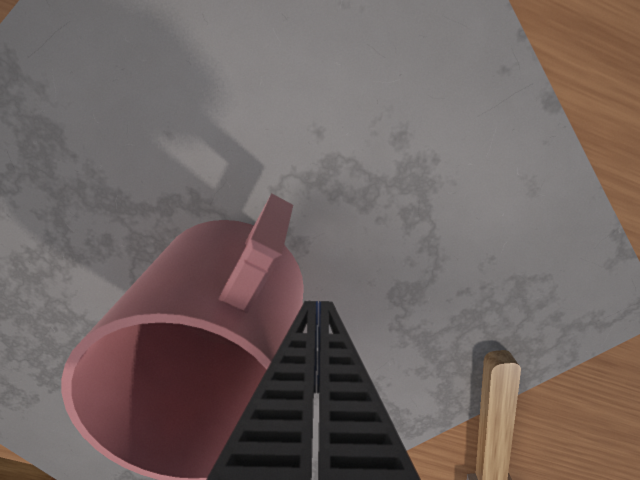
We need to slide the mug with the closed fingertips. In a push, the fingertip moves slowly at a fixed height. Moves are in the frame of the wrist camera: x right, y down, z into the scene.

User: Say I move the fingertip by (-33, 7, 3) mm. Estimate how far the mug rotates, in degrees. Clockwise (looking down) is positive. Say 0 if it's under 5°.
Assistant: -11

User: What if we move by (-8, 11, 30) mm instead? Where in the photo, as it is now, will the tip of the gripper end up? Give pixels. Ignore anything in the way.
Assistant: (300, 318)

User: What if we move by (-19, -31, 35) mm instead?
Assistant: (278, 227)

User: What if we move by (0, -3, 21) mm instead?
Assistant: (318, 290)

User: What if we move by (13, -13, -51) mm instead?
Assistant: (370, 289)

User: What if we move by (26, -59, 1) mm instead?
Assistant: (386, 149)

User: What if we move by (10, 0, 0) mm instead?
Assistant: (343, 305)

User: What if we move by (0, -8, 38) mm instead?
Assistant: (318, 274)
